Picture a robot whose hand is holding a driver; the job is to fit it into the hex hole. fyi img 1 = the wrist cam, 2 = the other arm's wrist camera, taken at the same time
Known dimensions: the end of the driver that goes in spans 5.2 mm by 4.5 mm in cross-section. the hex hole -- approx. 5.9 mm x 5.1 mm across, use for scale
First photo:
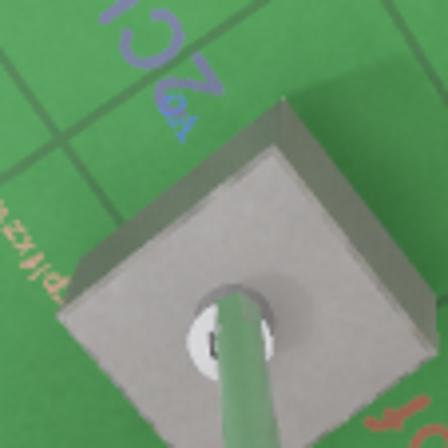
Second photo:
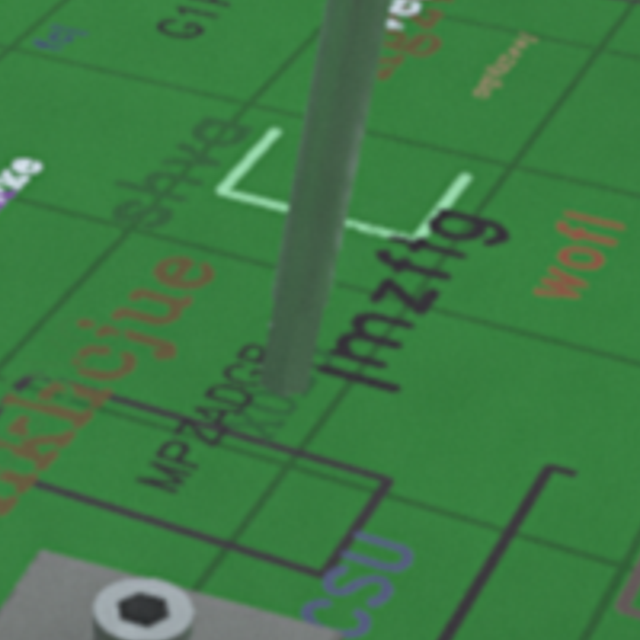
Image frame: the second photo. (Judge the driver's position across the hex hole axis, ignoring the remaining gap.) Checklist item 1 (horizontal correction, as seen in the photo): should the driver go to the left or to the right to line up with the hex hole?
Left

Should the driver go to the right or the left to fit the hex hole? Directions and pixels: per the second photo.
It should go to the left.

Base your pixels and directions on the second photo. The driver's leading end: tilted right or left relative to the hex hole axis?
left

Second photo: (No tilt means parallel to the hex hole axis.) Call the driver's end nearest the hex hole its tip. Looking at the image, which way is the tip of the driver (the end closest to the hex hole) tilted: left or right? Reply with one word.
left

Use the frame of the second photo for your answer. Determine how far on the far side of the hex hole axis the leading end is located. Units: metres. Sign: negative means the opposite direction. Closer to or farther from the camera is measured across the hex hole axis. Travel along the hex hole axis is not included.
0.0047

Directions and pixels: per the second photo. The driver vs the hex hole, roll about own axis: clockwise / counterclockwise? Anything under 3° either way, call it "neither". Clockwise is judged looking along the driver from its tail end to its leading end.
clockwise

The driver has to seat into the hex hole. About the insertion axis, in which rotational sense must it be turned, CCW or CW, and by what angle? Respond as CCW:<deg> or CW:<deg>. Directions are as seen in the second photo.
CCW:17

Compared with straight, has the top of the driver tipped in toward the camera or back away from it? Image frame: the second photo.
It has tipped 5 degrees in toward the camera.

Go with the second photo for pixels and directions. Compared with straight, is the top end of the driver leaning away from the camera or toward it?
Toward

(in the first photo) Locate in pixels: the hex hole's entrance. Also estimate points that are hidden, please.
[230, 343]

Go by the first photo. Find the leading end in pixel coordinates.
[236, 314]

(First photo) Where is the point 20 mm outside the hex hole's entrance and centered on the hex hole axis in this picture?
[217, 404]

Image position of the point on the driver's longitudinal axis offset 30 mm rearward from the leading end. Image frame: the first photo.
[248, 416]

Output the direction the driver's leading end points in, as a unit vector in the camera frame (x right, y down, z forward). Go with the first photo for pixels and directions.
[-0.12, -0.48, 0.87]

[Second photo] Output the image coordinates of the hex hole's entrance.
[143, 609]

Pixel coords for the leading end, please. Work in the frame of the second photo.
[283, 382]

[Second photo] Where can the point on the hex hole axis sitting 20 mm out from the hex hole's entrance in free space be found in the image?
[153, 448]

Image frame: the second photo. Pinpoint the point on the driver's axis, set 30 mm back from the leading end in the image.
[338, 105]

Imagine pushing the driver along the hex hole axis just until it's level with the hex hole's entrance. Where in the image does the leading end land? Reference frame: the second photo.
[260, 589]

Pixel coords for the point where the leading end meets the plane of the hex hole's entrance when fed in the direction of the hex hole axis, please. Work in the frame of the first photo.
[251, 243]
